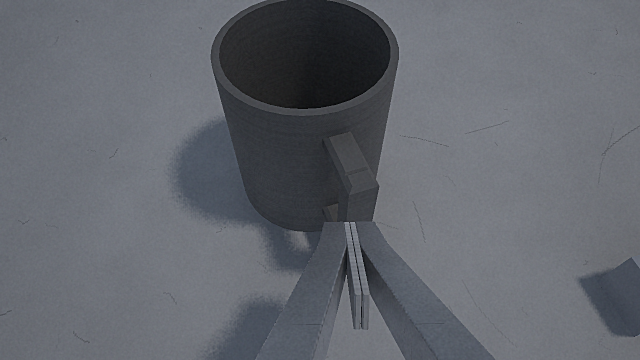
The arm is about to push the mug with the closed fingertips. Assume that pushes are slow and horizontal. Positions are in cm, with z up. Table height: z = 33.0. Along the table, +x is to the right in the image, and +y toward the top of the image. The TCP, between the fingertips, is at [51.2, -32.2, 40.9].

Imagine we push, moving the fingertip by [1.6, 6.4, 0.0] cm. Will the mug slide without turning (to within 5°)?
No.

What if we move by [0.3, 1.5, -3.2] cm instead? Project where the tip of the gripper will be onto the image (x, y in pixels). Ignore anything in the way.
[351, 240]

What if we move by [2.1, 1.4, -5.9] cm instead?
[385, 266]

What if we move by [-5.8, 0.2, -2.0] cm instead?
[191, 256]

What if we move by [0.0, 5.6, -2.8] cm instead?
[340, 156]

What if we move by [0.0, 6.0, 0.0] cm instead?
[343, 106]

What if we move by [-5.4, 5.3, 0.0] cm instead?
[210, 117]
